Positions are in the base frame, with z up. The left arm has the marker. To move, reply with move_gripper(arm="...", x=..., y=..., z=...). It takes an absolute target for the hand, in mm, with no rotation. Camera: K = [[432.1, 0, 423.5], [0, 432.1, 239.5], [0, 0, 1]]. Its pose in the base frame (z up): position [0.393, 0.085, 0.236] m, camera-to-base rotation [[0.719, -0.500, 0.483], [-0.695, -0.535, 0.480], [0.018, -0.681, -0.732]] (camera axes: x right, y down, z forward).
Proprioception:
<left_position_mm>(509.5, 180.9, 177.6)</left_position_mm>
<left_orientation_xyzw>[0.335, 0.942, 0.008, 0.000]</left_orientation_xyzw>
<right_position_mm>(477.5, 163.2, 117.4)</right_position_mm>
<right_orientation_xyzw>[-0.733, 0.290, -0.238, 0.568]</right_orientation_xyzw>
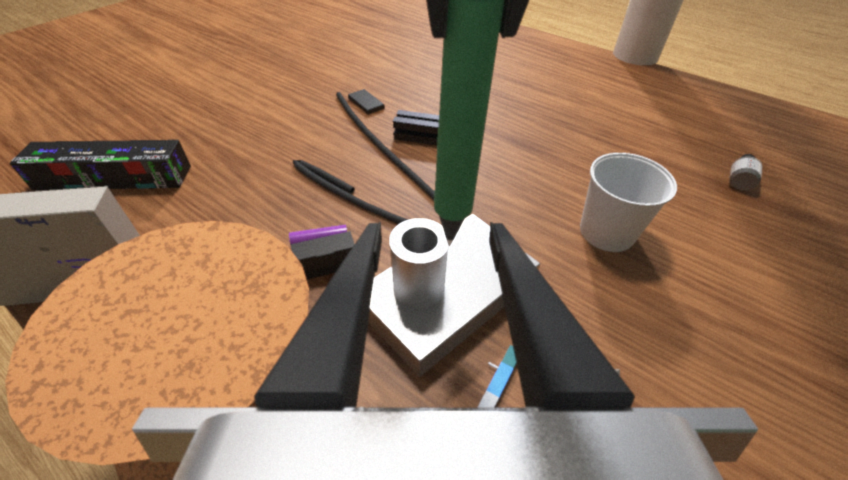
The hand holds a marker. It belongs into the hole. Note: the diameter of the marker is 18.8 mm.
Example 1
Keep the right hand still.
move_gripper(arm="right", x=477.5, y=163.2, z=117.4)

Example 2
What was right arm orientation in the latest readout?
[-0.733, 0.290, -0.238, 0.568]

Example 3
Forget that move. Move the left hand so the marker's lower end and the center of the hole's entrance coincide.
move_gripper(arm="left", x=503.8, y=197.5, z=173.3)
